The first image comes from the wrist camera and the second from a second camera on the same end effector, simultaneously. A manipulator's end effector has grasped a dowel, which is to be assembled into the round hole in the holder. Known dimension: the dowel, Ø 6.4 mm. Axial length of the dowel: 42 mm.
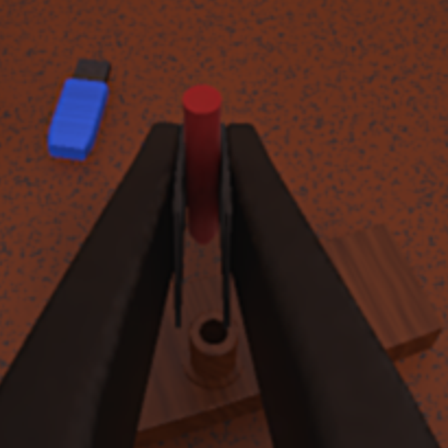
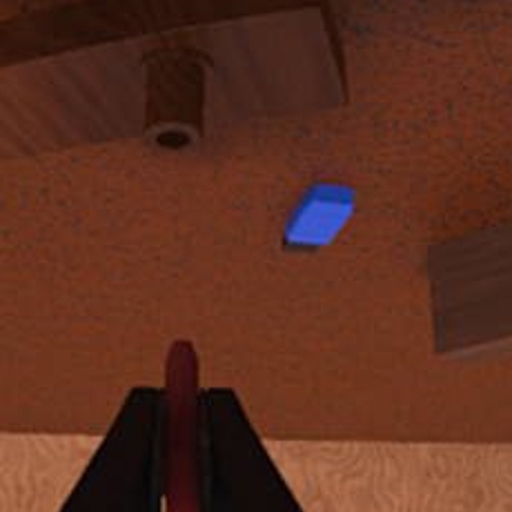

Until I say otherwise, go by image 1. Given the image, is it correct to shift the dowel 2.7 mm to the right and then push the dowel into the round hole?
Yes. It's already straight, so go ahead.
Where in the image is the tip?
(203, 237)
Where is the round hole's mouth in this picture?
(213, 331)
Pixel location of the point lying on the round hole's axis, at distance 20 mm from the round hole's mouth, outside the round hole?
(214, 293)
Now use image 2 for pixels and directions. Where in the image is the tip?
(182, 342)
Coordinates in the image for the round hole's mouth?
(173, 139)
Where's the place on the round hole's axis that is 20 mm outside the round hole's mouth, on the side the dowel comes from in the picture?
(170, 227)
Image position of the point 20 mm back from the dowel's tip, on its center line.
(181, 448)
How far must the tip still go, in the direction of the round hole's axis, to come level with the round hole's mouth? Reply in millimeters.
43.3 mm
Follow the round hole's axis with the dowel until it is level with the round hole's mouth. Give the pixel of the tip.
(186, 140)
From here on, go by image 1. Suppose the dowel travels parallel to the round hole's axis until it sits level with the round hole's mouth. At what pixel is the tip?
(203, 330)
